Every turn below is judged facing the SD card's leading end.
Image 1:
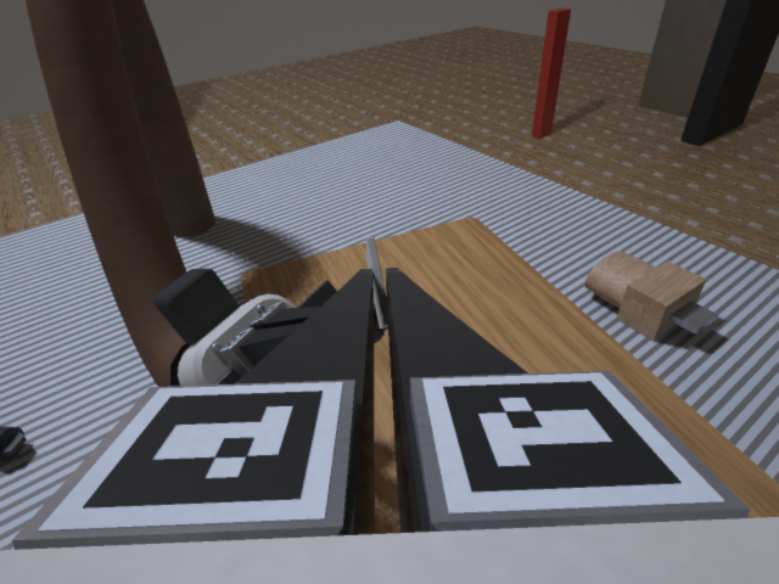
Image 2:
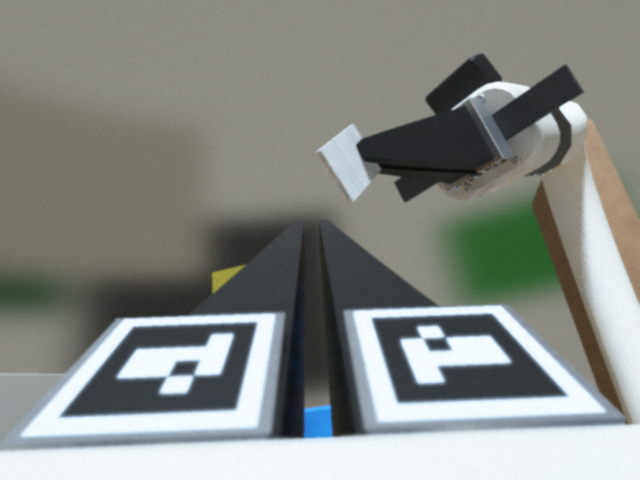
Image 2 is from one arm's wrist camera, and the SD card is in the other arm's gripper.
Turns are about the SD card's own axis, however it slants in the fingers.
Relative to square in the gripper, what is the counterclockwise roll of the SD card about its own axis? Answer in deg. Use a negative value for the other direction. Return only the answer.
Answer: -9
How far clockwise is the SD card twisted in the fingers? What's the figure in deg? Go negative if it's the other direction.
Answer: 9
